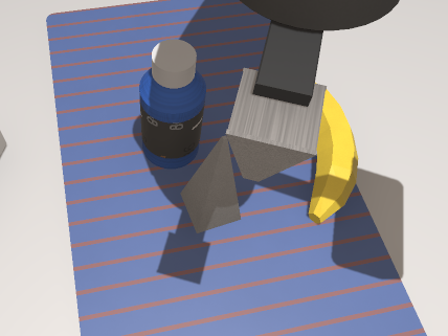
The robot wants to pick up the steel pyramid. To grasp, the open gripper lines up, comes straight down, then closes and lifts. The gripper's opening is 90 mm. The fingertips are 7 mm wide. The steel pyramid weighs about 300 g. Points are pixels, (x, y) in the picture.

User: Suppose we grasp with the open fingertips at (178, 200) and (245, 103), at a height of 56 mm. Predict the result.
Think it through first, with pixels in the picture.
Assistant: Way in: clear.
The fingers overlap it by 16 mm from their tips.
They only catch its edge, so the first finger pushes it aside.
Answer: A finger catches its edge, and pushes it aside.
